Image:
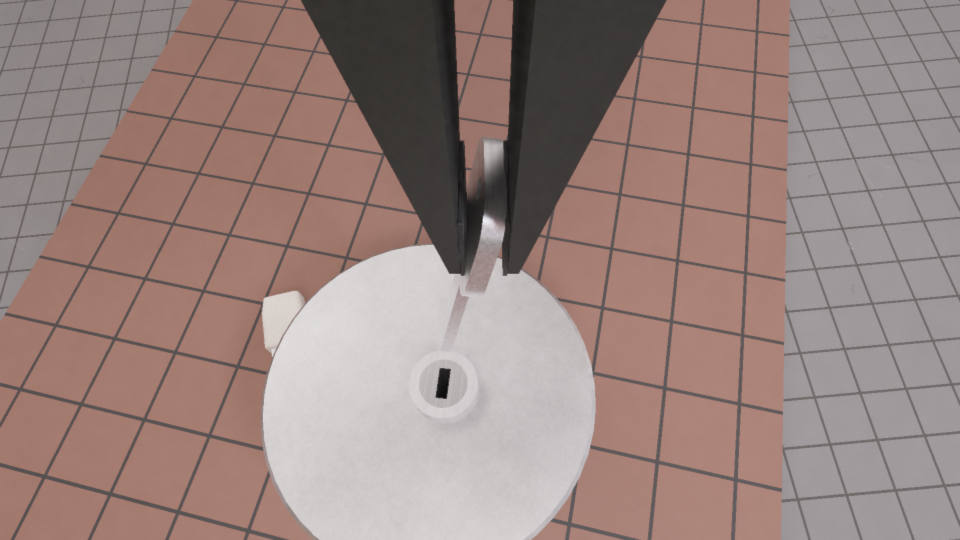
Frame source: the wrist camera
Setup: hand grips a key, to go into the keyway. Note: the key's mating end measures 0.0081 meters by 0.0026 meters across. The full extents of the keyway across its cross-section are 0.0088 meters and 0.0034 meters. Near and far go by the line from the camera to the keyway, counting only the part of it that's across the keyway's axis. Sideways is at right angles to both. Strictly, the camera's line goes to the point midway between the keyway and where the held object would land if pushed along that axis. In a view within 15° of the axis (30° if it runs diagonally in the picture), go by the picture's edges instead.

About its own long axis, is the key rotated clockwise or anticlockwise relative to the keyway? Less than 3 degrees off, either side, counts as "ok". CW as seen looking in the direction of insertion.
Anticlockwise
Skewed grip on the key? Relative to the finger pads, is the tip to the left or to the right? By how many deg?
Left, 12 degrees
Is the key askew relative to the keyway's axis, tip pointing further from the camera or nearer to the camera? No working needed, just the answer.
Nearer
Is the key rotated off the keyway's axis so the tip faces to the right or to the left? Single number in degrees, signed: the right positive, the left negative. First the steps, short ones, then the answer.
Tip at (444, 342)
50 mm back along its center line: (486, 198)
If it were straight, that would be at (414, 248)
The difference has a component of 87.4 px to the right
At about 5.92 px/mm, that's 87.4 / 5.92 = 14.8 mm
Its top leans asin(14.8 / 50) = 17° that way, so its tip points to the left
=> -17
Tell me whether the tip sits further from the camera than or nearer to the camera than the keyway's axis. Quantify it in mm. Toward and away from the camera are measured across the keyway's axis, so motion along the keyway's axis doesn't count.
Further, 1.0 mm
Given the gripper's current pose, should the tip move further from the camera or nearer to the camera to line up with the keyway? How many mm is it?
Nearer, 1.0 mm
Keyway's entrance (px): (443, 383)
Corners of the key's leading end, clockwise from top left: (439, 338), (449, 339), (449, 347), (438, 346)
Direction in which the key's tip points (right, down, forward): [-0.19, 0.60, 0.78]
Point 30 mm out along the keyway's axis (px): (430, 352)
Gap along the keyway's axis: 30.4 mm
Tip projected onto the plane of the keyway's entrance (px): (454, 375)
